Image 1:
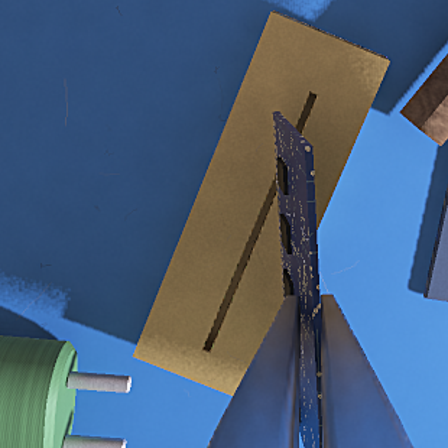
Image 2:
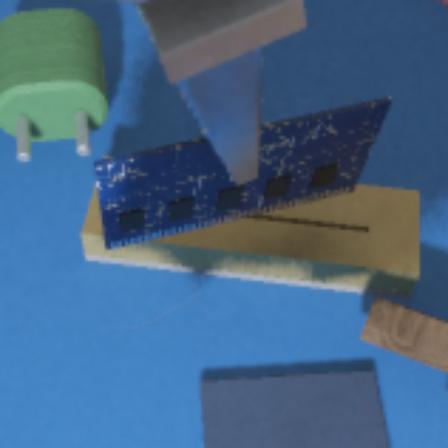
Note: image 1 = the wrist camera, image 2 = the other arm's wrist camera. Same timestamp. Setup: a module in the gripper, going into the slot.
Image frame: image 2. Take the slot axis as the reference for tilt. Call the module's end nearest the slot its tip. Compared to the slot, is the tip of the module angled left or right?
Left.
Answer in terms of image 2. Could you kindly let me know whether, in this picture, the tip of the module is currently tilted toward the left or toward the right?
The tip is tilted toward the left.
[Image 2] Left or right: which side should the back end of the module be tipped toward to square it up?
Left
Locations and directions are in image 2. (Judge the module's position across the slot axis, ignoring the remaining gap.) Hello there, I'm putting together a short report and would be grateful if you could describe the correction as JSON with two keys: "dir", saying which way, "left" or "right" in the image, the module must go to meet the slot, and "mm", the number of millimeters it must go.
{"dir": "right", "mm": 3}
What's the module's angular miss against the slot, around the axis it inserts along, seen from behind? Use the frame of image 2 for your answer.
25 degrees counterclockwise
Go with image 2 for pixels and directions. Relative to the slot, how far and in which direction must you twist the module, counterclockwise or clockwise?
Twist it 25° clockwise.
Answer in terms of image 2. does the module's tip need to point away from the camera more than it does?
no
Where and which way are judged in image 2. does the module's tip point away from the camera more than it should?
yes
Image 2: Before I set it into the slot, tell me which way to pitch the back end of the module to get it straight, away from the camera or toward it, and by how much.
Away from the camera by 11°
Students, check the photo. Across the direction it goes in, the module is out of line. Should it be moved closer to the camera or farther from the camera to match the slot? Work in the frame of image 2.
Farther
